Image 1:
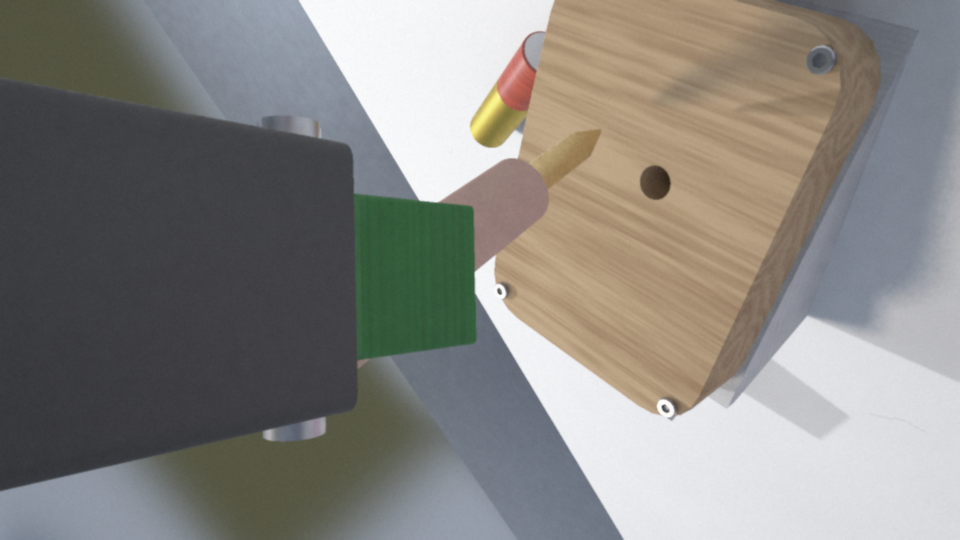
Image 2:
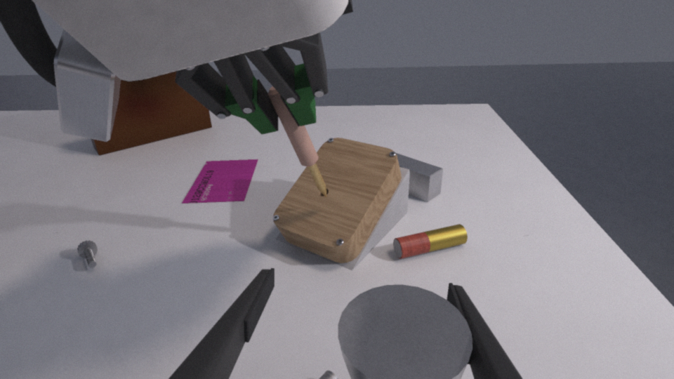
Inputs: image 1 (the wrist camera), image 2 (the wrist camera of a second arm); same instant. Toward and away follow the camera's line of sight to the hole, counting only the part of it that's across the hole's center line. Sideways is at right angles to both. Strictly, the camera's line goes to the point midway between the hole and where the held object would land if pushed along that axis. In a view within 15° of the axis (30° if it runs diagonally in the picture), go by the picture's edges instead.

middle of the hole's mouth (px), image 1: [654, 182]
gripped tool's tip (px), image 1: [599, 131]
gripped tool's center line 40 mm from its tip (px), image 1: [485, 215]
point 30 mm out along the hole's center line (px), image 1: [566, 208]
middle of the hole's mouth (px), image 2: [323, 192]
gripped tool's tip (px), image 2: [326, 196]
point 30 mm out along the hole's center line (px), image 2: [310, 164]
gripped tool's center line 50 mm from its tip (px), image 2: [297, 133]
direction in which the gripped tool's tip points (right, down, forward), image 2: [0.34, 0.77, 0.54]
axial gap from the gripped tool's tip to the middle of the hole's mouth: 9.5 mm
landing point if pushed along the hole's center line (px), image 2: [330, 205]
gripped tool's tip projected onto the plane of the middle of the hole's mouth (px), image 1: [626, 126]
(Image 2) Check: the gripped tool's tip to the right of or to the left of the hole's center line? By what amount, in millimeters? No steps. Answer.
right, 0.1 mm
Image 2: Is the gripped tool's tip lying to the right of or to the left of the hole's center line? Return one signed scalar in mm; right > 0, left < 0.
0.1
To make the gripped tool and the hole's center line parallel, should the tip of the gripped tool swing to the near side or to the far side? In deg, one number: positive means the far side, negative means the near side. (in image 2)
16
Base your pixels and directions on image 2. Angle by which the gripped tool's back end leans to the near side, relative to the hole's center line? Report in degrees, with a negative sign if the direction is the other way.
-16
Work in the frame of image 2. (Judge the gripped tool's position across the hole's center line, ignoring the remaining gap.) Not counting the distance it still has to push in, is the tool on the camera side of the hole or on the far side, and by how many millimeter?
On the camera side, 13.4 mm.
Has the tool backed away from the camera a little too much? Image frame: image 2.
No
